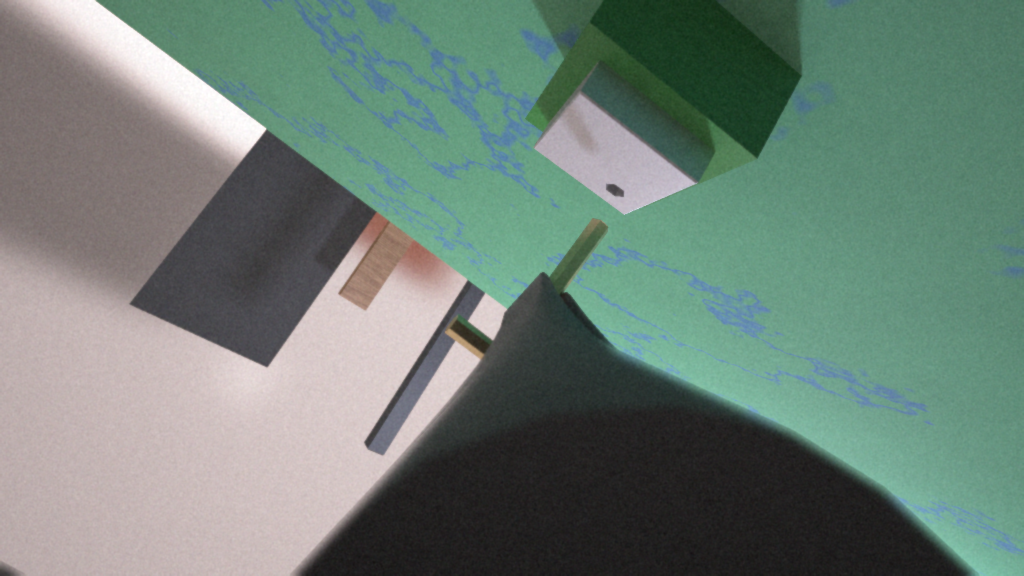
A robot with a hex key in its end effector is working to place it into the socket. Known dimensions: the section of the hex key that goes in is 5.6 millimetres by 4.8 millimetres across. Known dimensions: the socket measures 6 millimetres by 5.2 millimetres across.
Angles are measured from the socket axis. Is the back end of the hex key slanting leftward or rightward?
It slants leftward.
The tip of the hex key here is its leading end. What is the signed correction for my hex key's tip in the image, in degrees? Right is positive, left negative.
-5°
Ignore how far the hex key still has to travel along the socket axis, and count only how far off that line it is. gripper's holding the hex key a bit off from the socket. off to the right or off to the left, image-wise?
to the right
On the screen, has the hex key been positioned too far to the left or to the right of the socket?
It has been positioned too far to the right.
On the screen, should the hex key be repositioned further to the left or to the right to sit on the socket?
It should be repositioned further to the left.
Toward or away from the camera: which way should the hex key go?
Toward the camera
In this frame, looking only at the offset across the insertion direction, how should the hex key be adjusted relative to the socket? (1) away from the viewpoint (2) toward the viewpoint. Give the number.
2
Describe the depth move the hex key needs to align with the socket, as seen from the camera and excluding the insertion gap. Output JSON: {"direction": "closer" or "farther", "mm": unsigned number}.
{"direction": "closer", "mm": 2.2}
